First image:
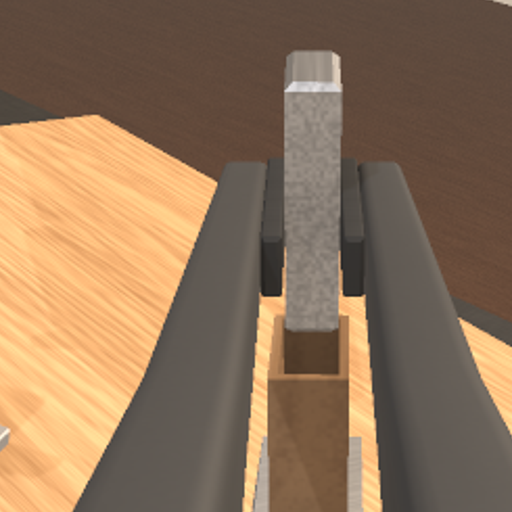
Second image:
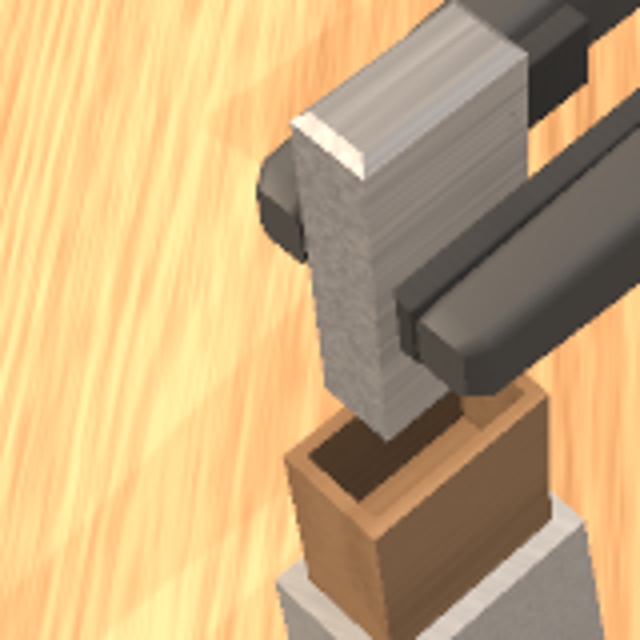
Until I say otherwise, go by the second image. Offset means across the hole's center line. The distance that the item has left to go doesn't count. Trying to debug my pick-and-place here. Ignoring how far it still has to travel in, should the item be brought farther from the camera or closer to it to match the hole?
Closer

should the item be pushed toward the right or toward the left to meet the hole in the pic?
toward the left
